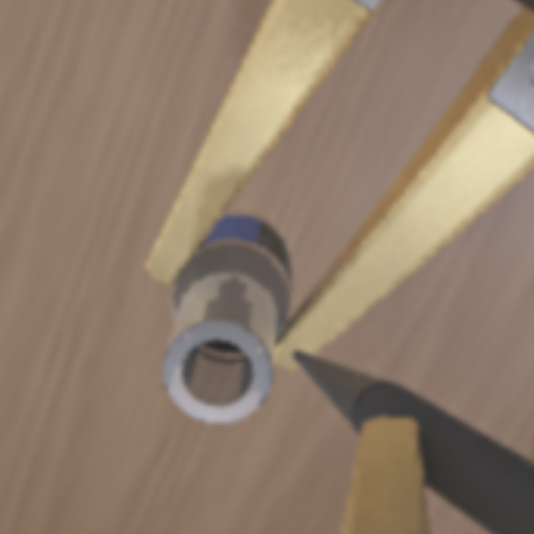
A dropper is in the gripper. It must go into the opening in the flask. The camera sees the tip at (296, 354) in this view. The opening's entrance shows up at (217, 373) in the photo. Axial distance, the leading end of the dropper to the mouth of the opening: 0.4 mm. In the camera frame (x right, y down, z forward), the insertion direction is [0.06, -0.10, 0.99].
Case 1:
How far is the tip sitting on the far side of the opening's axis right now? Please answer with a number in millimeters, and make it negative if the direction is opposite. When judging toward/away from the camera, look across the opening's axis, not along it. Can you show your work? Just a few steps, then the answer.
Tip at (296, 354), opening at (217, 373)
Gap along the axis ≈ 0.4 mm
Pushed straight in, it lands at (296, 353)
Its miss has a component of 25.8 px towards the camera
Scale that way ≈ 7.07 px/mm
Offset = 25.8 / 7.07 = 3.6 mm
So: -3.6
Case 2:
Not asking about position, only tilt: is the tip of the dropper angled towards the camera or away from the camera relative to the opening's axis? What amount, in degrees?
away, 4°
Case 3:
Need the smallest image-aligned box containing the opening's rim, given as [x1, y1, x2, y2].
[181, 339, 253, 406]
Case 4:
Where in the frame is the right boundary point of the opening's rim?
(253, 376)
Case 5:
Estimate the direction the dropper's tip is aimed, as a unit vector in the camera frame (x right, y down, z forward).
[-0.31, -0.06, 0.95]
